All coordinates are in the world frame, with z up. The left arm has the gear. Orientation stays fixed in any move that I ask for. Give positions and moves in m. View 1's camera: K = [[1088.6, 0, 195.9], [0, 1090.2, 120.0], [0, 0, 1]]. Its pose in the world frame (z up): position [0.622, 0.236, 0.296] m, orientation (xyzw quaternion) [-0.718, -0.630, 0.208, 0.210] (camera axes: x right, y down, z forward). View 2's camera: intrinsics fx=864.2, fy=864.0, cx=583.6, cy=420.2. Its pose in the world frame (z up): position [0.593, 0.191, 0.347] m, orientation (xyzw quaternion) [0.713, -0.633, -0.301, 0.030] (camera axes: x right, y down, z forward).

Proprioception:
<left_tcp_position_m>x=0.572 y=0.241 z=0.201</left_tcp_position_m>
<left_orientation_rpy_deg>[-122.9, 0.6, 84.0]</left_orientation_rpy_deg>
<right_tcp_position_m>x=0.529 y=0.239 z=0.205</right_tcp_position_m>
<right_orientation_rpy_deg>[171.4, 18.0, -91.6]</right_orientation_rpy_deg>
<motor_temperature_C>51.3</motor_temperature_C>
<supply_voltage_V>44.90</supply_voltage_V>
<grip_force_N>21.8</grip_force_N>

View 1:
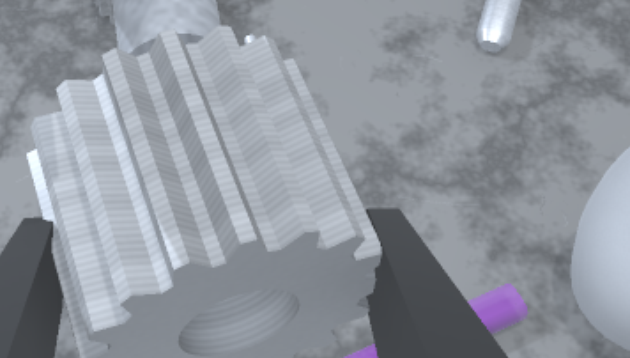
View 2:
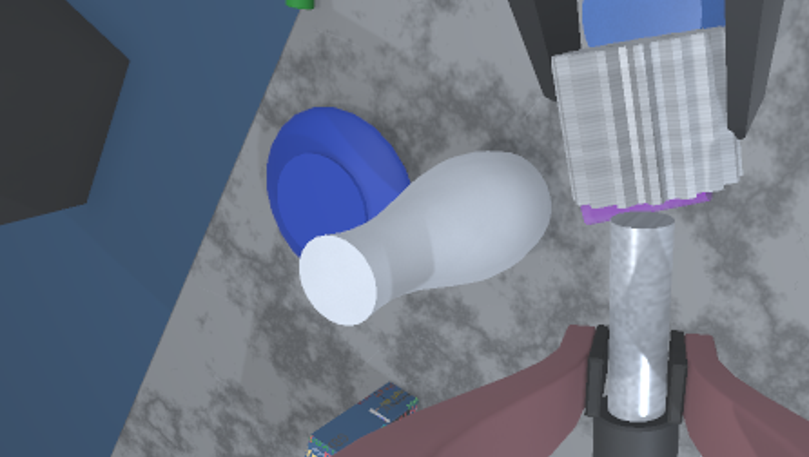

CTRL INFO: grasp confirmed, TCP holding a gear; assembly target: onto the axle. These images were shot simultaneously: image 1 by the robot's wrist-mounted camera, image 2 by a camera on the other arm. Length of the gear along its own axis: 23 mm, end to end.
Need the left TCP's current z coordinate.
0.201

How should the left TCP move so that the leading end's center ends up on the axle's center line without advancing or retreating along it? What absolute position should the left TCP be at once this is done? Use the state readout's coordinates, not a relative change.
x=0.572 y=0.243 z=0.203
